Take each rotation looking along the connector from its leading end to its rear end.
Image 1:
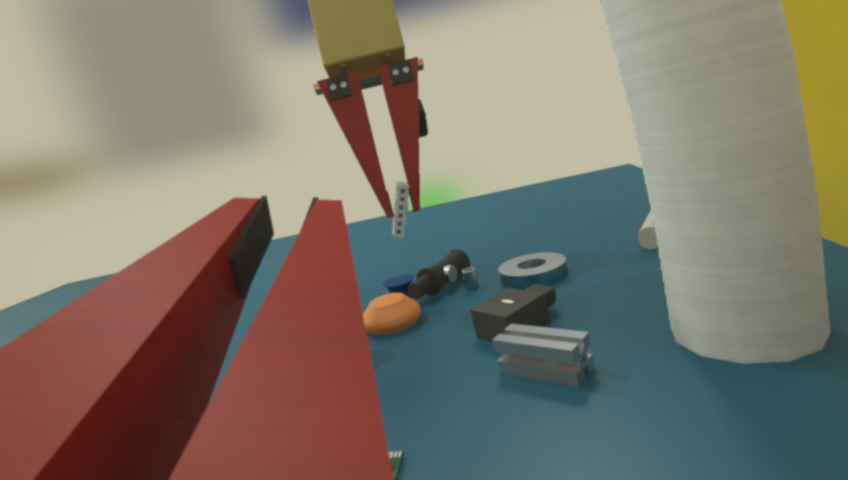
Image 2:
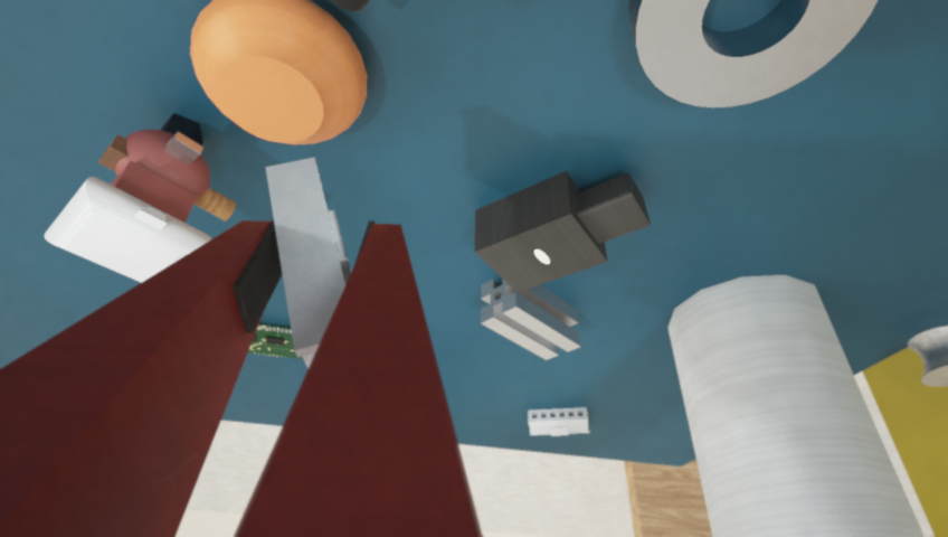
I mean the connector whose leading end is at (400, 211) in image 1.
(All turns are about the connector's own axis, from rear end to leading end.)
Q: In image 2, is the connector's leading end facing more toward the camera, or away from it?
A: Away

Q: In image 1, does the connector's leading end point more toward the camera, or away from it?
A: Toward

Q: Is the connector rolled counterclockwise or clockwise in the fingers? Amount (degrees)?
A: Clockwise, 20°
